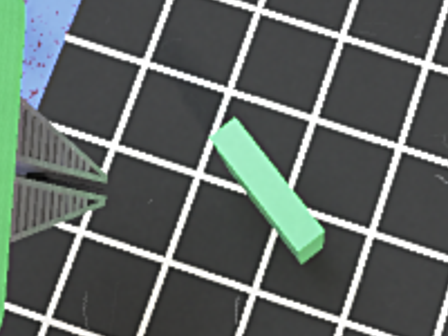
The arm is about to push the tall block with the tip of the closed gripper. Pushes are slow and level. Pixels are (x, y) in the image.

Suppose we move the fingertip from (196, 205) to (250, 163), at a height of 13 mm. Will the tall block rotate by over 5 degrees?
Yes
